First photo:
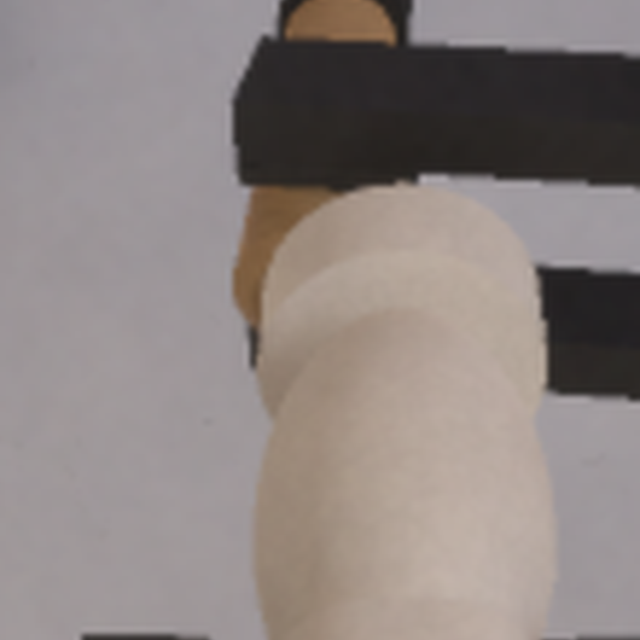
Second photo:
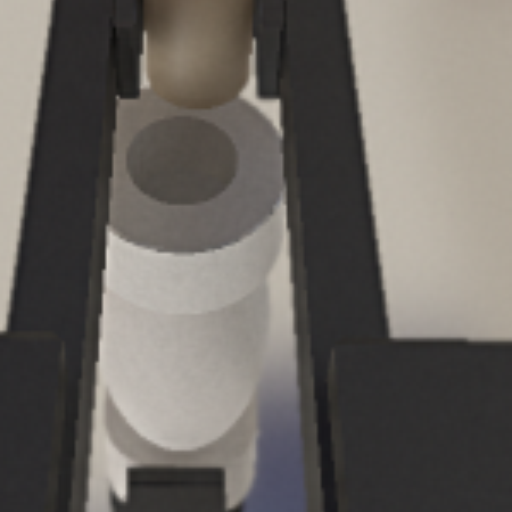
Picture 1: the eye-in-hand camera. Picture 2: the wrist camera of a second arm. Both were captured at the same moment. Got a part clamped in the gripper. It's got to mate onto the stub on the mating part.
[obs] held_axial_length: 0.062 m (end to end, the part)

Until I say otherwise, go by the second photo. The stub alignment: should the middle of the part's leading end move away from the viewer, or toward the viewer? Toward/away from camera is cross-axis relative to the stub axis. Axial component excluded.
away
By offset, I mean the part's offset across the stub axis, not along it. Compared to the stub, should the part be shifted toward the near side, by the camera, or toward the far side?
Toward the far side, 9.6 mm.
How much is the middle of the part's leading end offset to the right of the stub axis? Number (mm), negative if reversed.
-1.9
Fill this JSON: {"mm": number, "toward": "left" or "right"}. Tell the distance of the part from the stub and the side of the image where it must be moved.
{"mm": 1.9, "toward": "right"}
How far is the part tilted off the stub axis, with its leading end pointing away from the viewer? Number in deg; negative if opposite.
3
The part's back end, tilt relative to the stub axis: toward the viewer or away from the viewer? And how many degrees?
3 deg toward
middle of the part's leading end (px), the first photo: (400, 303)
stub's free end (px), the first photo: (297, 302)
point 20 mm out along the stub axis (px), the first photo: (274, 439)
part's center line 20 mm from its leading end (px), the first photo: (402, 443)
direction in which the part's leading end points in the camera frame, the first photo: [0.04, -0.66, 0.75]
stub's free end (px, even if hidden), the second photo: (198, 79)
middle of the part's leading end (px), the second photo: (182, 158)
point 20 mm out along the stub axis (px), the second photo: (197, 182)
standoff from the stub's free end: 2.5 mm
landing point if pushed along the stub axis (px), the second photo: (181, 144)
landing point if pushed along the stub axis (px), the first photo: (401, 287)
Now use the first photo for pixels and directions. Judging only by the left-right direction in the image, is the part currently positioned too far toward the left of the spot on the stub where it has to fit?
No
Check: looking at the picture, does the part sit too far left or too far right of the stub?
Too far right
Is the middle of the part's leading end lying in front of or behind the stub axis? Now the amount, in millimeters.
3.1 mm in front
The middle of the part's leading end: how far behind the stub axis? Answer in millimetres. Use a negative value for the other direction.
-3.1
